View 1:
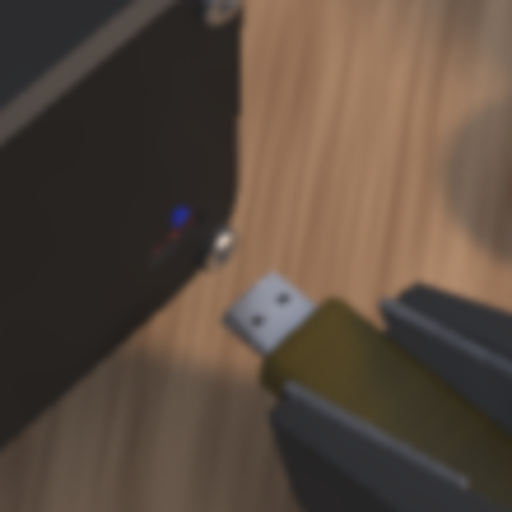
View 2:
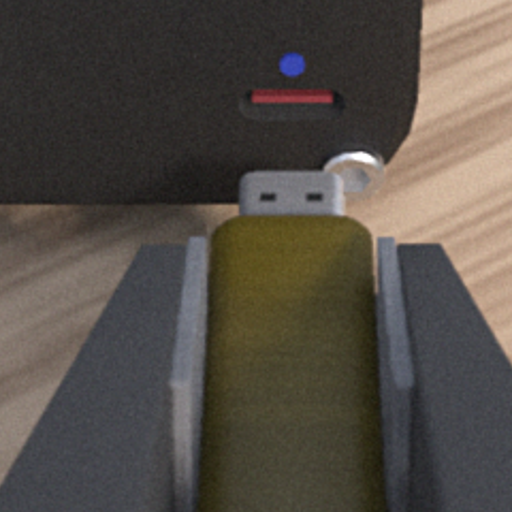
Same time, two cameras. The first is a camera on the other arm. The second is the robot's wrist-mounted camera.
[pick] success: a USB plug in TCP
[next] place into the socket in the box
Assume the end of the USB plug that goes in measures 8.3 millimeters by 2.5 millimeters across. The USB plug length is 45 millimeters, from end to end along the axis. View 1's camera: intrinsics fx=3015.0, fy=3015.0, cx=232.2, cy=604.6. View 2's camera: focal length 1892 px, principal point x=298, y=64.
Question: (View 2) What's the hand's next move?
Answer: It's lined up and straight, so slide it straight in.
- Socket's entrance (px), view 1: x=178, y=239
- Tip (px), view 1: x=246, y=297
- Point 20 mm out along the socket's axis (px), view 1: x=320, y=355
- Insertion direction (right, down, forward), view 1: [-0.72, -0.62, 0.30]
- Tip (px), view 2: x=291, y=182
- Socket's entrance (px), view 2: x=292, y=105
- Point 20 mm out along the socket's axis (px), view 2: x=292, y=266
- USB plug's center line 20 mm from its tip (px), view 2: x=291, y=362
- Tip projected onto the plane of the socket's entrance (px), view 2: x=291, y=107
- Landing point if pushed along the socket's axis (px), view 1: x=177, y=241
